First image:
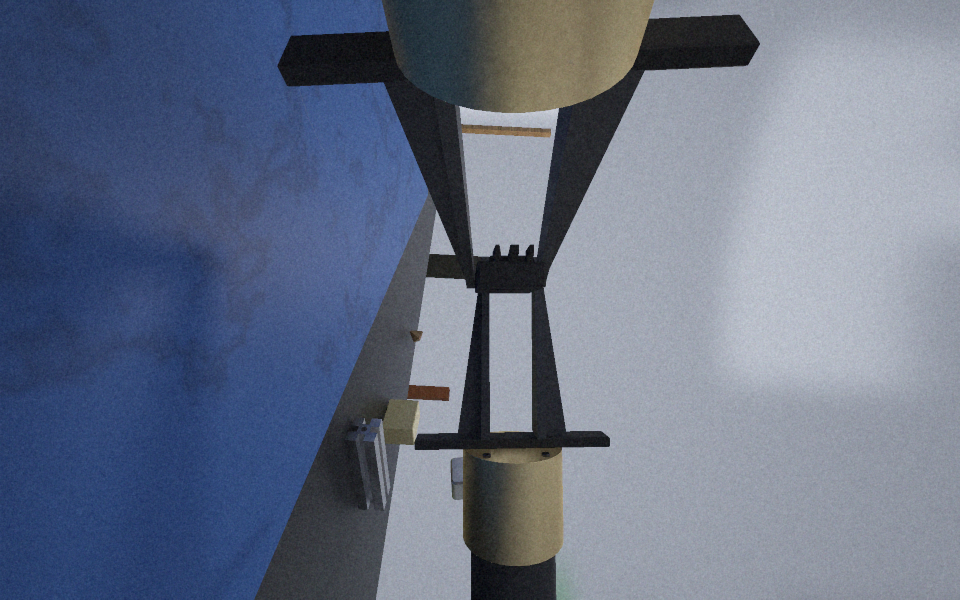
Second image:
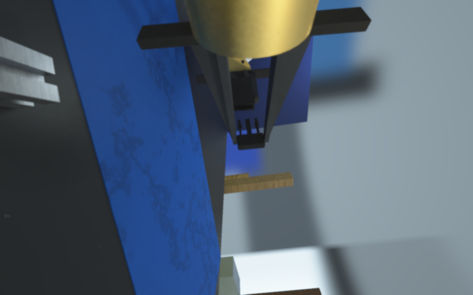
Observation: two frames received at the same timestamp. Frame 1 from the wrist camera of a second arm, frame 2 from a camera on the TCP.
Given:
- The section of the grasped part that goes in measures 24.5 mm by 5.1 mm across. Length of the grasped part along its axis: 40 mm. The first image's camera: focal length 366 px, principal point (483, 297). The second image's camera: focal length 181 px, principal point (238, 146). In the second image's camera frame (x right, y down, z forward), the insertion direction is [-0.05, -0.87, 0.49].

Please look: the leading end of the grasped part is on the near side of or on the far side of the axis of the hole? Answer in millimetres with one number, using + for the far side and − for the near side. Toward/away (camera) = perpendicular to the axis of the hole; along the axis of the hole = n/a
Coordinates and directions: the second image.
+20
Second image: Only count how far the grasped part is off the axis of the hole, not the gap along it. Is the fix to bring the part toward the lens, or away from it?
Toward the lens, 20 mm.
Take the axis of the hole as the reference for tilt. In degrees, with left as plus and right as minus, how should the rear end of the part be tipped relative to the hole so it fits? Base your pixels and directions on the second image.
+2°
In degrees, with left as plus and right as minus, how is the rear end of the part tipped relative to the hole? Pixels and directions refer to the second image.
-2°
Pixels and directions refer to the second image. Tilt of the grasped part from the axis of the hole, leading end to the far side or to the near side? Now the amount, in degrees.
8° to the far side
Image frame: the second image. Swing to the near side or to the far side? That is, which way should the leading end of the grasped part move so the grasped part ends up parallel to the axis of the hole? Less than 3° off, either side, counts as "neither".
near side
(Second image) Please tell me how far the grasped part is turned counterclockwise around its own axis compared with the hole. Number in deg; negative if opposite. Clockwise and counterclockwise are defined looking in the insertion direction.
0
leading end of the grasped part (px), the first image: (514, 248)
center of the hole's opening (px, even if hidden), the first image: (502, 283)
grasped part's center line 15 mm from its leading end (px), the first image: (512, 256)
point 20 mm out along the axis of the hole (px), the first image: (499, 286)
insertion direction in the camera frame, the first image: [0.05, -0.06, -1.00]
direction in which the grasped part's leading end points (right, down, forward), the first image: [0.01, -0.19, -0.98]
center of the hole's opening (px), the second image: (240, 107)
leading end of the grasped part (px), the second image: (247, 120)
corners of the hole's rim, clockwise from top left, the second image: (228, 106), (252, 104), (252, 108), (228, 110)
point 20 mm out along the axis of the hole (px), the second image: (241, 122)
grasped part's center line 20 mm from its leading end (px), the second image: (249, 132)
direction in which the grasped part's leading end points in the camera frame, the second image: [-0.08, -0.79, 0.61]
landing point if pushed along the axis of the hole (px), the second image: (247, 118)
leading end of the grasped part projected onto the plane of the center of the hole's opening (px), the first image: (515, 247)
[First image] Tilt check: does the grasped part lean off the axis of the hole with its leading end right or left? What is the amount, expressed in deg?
2° left
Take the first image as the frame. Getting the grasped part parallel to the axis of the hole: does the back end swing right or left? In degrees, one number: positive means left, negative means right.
+2
